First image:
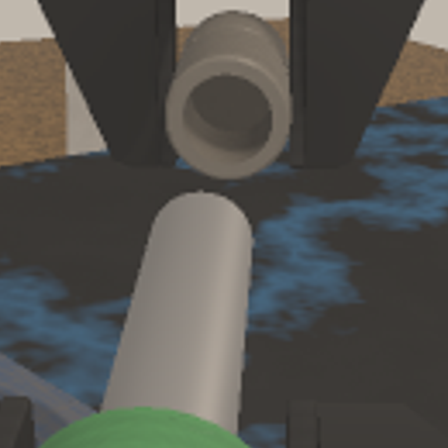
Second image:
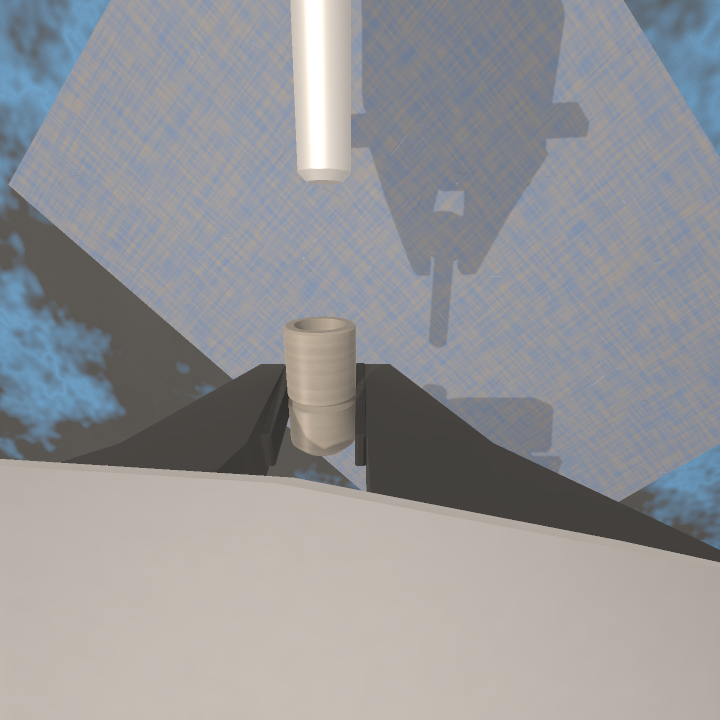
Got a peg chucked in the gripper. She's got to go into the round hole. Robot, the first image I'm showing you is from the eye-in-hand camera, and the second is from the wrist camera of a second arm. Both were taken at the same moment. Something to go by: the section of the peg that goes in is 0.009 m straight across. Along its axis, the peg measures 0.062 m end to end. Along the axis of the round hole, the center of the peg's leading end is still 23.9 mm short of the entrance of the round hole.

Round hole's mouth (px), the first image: (227, 120)
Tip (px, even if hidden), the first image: (203, 234)
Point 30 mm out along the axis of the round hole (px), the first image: (213, 218)
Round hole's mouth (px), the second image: (319, 324)
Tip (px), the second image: (324, 182)
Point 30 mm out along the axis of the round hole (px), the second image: (312, 136)
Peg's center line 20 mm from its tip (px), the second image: (321, 38)
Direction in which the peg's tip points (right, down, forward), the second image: [-0.01, 0.95, 0.33]
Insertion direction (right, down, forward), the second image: [0.00, 0.94, 0.33]
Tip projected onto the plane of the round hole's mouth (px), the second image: (328, 319)
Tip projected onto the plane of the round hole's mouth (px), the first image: (215, 154)
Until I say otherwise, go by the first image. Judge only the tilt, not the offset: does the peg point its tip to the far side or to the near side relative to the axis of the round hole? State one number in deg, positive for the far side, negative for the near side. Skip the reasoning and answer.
0
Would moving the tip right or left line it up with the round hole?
Right
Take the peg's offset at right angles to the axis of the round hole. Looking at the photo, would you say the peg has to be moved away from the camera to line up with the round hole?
No
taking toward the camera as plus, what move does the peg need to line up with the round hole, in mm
+3.9 mm
